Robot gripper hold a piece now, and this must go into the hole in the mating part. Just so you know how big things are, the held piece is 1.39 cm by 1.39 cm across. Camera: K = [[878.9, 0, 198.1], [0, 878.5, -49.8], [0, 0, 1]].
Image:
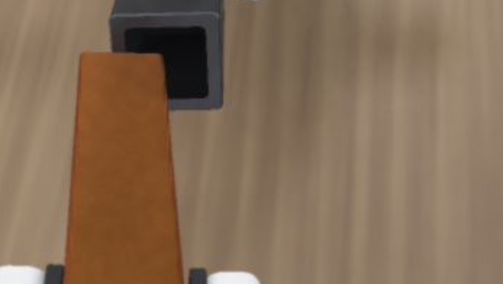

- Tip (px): [119, 87]
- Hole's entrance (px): [166, 63]
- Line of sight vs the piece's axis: 34°
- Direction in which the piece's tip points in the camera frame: [-0.08, -0.42, 0.90]
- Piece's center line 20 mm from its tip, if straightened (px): [104, 155]
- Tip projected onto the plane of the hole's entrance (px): [124, 65]
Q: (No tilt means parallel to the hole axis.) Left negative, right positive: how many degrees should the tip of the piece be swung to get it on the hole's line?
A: 7°
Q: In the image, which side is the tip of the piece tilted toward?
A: Left
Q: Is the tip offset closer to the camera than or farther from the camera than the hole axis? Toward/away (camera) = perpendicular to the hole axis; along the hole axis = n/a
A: Farther
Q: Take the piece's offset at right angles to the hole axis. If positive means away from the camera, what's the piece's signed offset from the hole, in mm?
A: +1.8 mm
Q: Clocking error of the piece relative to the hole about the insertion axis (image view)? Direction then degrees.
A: CW 7 deg
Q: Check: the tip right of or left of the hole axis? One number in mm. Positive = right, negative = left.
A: -7.2
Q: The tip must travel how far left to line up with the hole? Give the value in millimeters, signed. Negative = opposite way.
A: -7.2
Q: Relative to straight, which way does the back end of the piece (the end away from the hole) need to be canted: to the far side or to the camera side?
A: Camera side
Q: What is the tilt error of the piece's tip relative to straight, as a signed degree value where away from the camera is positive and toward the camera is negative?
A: -3°
